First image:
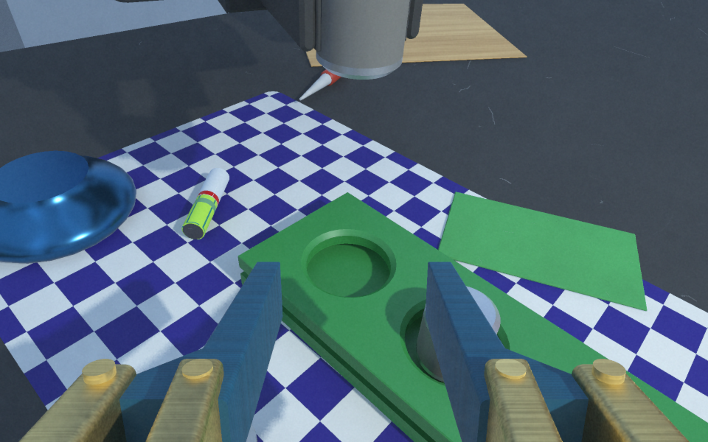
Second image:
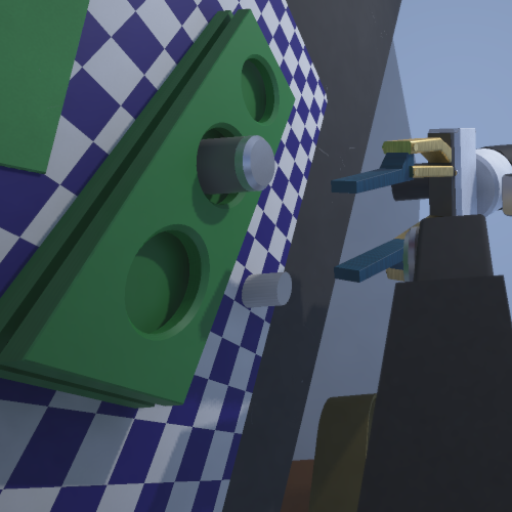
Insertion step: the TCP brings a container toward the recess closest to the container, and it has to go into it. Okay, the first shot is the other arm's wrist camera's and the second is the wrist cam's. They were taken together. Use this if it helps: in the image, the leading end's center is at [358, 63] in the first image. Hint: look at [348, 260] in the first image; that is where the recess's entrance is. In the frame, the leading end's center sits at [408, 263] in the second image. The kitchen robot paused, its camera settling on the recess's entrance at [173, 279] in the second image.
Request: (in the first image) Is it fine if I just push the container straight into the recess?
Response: Yes. It's lined up and straight, so push it straight in.
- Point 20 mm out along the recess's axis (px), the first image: [351, 223]
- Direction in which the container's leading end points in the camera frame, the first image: [-0.05, 0.75, 0.66]
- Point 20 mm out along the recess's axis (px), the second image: [229, 275]
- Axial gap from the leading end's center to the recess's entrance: 82.8 mm
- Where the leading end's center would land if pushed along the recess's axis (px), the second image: [176, 280]
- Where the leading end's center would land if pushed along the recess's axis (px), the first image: [346, 263]

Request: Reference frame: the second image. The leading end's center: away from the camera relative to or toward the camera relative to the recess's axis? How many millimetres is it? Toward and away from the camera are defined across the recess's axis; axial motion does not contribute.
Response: Away, 1.8 mm
